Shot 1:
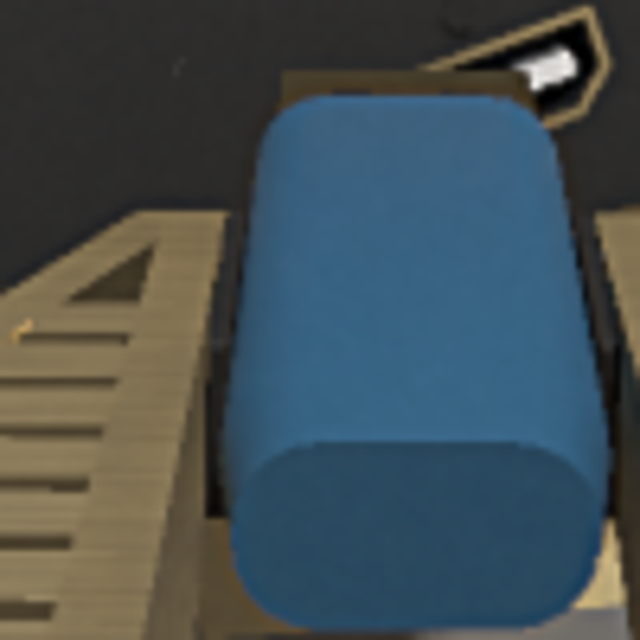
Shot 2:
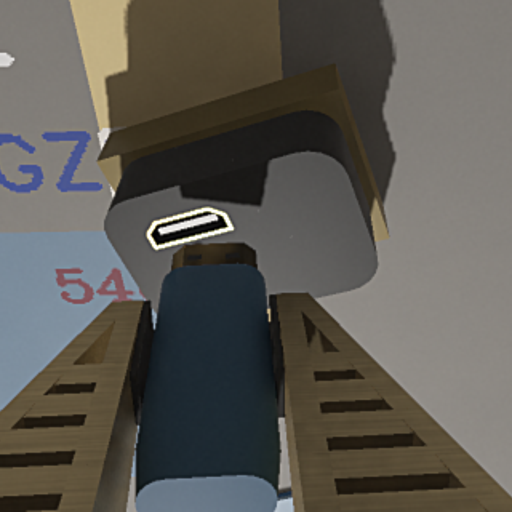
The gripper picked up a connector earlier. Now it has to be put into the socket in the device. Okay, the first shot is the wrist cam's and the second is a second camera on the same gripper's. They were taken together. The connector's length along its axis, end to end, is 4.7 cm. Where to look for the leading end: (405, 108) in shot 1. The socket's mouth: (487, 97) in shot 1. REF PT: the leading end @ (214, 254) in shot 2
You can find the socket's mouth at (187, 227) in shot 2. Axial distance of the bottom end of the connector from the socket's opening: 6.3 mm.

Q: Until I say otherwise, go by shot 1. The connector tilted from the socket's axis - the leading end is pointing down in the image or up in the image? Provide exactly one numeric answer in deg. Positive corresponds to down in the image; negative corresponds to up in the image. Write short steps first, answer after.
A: Leading end at (405, 108)
30 mm back along its center line: (412, 344)
If it were straight, that would be at (476, 229)
The difference has a component of 116.8 px down in the image
At about 23.17 px/mm, that's 116.8 / 23.17 = 5.0 mm
Its back end leans asin(5.0 / 30) = 10° that way, so its leading end points up in the image
So: -10

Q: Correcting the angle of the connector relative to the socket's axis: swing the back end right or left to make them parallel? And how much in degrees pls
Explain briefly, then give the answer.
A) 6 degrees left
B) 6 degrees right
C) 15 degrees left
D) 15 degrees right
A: Leading end at (405, 108)
30 mm back along its center line: (412, 344)
If it were straight, that would be at (476, 229)
The difference has a component of 62.7 px left
At about 21.81 px/mm, that's 62.7 / 21.81 = 2.9 mm
Its back end leans asin(2.9 / 30) = 6° that way, so its leading end points right
So: B

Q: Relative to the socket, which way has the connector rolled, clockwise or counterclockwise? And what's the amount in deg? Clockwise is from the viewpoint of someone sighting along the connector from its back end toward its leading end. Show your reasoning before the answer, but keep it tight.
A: Across its leading end, its midline runs from (283, 107) to (528, 109)
Matched to the socket, that would run from (289, 147) to (522, 69)
So it's rolled about 19° clockwise
So: Clockwise, 19 degrees

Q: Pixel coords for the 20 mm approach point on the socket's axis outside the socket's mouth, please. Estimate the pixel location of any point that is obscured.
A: (540, 166)

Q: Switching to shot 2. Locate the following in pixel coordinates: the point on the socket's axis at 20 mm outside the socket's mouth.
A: (168, 312)

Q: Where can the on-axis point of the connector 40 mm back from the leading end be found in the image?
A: (208, 449)

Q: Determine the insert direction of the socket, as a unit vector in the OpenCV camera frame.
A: [0.06, -0.53, 0.85]

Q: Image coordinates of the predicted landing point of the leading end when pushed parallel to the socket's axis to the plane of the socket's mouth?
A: (218, 229)

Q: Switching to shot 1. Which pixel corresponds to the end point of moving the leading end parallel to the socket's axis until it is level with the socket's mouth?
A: (394, 89)

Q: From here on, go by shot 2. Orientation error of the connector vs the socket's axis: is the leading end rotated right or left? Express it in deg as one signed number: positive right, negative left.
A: -3

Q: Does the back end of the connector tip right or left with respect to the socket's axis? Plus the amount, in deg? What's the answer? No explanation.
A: Right, 3 degrees
